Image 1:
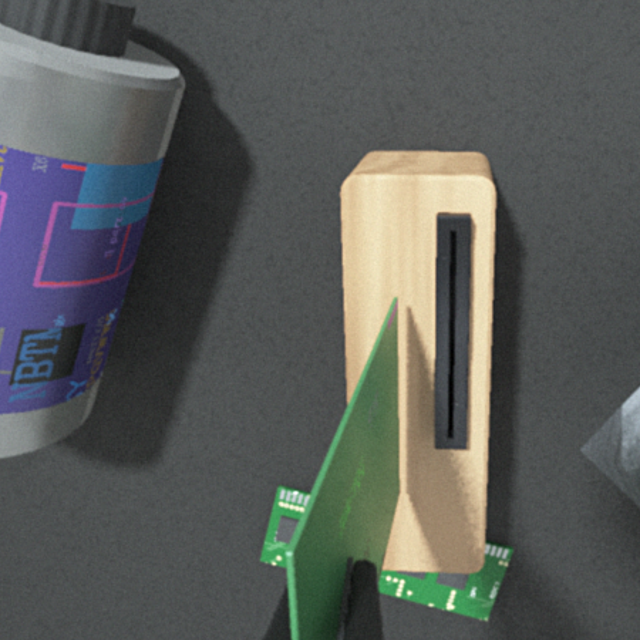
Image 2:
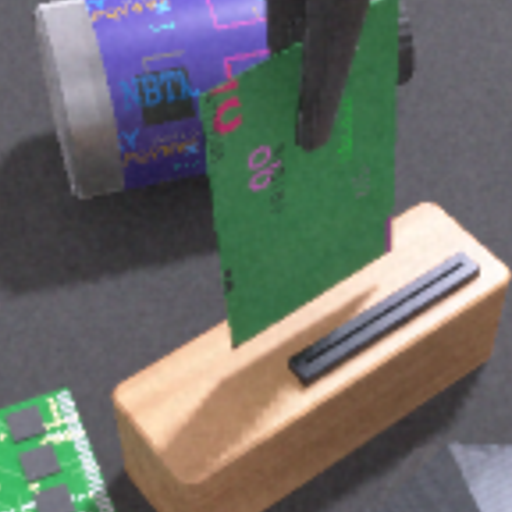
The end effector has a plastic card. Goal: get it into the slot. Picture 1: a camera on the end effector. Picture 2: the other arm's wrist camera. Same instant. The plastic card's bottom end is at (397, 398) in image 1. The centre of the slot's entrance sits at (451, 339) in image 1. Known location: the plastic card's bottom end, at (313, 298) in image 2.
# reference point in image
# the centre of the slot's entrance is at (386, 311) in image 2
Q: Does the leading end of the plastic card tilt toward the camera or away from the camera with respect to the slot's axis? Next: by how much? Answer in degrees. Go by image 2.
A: Toward, 1.8°

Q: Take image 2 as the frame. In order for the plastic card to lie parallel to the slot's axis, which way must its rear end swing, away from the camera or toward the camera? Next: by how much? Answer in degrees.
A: Toward, 1.8°

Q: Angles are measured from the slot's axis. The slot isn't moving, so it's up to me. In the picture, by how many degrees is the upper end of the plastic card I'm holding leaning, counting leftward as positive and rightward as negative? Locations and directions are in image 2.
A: 3.4°

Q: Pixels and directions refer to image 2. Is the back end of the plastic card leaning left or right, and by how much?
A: Left, 3.4°
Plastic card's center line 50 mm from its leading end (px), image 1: (355, 537)
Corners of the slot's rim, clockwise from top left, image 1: (450, 234), (456, 234), (453, 436), (447, 435)
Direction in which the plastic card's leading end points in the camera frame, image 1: [0.12, -0.30, 0.95]
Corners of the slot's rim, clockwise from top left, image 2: (307, 358), (458, 263), (462, 266), (311, 362)
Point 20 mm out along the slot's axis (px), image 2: (392, 263)
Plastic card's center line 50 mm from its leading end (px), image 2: (307, 162)
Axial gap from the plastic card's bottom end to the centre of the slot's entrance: 3.4 mm
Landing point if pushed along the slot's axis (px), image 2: (313, 306)
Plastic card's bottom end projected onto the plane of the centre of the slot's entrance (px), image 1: (398, 392)
